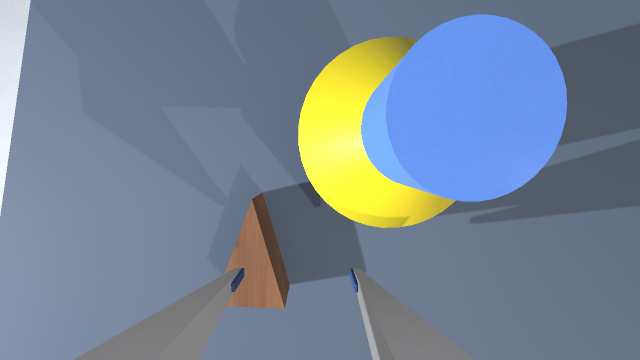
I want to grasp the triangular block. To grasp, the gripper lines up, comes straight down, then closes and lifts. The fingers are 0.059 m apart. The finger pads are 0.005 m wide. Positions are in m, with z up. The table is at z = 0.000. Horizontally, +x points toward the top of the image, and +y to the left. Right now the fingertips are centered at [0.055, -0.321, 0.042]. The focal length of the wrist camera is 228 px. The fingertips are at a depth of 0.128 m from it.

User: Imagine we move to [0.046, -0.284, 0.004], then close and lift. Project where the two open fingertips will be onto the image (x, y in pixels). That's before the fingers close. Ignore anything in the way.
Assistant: [210, 258] and [291, 258]

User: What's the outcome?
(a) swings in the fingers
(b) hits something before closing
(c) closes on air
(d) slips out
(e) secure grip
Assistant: e
